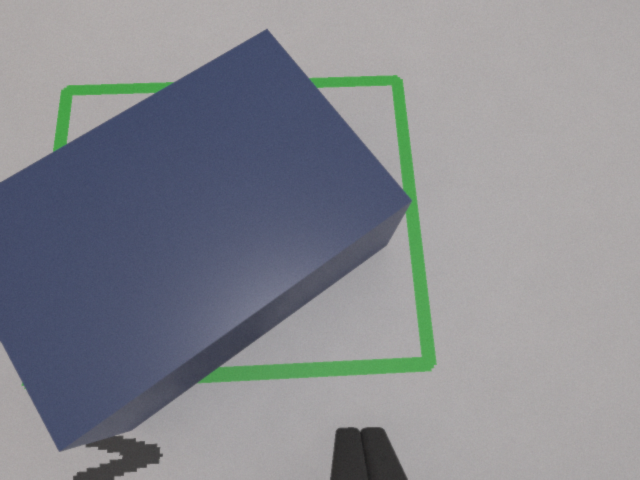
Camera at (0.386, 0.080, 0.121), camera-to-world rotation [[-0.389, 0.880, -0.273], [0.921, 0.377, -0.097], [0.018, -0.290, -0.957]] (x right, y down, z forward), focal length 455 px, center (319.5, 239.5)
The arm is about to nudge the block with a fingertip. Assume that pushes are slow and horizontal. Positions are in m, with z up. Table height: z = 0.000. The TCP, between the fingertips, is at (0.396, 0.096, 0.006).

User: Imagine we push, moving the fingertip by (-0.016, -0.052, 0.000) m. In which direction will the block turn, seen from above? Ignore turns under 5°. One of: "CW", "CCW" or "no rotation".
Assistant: CW

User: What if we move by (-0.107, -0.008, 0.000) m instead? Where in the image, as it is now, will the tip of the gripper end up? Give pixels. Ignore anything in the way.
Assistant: (466, 73)

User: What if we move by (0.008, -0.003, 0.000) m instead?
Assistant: (334, 473)

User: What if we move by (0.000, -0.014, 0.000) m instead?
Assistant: (305, 420)
